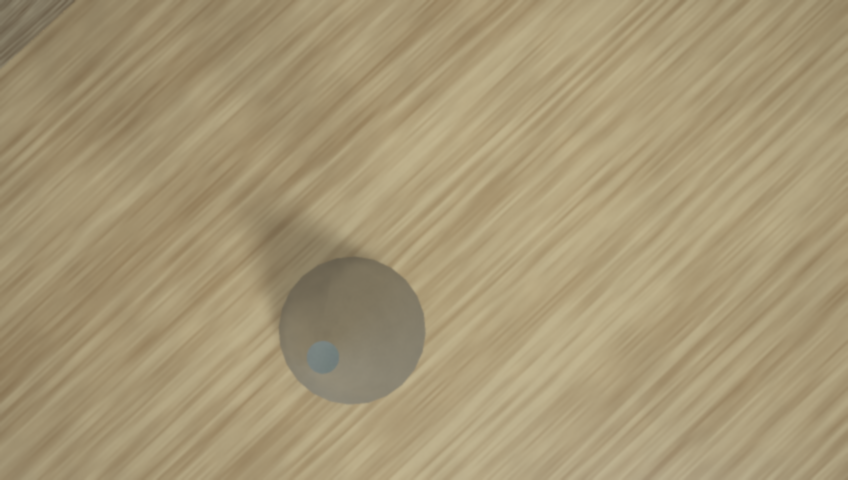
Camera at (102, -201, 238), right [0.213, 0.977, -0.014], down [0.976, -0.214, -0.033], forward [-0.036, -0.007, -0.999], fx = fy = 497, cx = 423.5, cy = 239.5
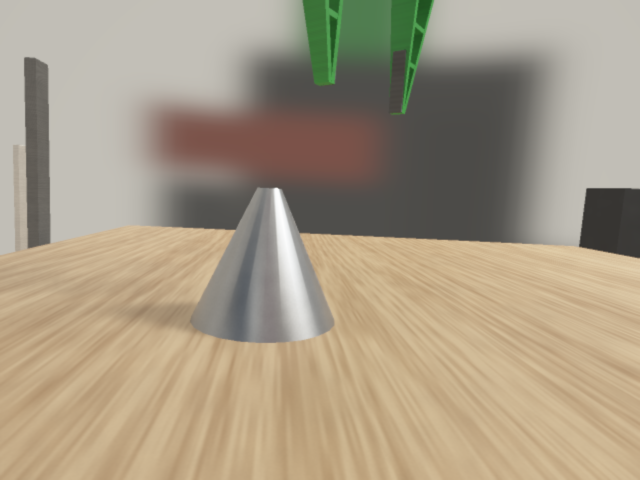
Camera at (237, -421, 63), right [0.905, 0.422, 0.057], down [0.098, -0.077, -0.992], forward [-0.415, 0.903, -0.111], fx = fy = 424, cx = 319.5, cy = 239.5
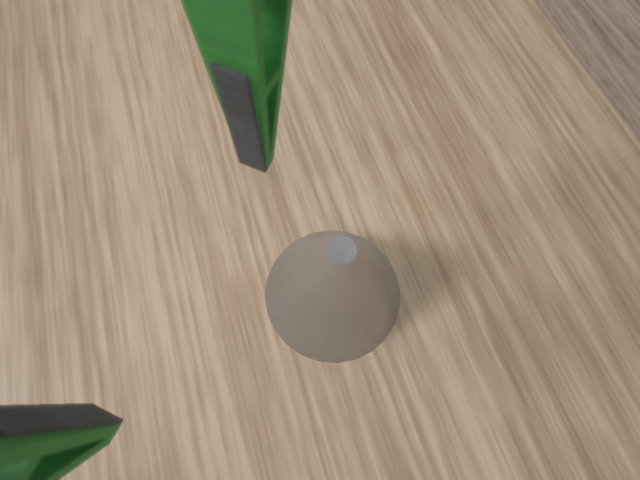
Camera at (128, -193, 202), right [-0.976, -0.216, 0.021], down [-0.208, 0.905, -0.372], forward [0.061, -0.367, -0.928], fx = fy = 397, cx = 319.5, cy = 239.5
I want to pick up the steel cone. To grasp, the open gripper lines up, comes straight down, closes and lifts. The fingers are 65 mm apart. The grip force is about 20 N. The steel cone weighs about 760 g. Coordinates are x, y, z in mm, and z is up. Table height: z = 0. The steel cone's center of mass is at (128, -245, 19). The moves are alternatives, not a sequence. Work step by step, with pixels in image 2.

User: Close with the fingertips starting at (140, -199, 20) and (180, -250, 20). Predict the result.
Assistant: Open fingertips: (326, 269) and (361, 297)
Their height above the table: 20 mm
Way in: clear.
Between the pads: nothing. They close 8 mm to the side of it.
Answer: The fingers miss it, and close on air.

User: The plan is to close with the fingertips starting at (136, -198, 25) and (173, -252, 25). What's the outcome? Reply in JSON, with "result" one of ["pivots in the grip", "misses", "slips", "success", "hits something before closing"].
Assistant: Open fingertips: (321, 259) and (346, 284)
Their height above the table: 25 mm
Way in: clear.
Between the pads: nothing. They close 6 mm to the side of it.
Answer: {"result": "misses"}
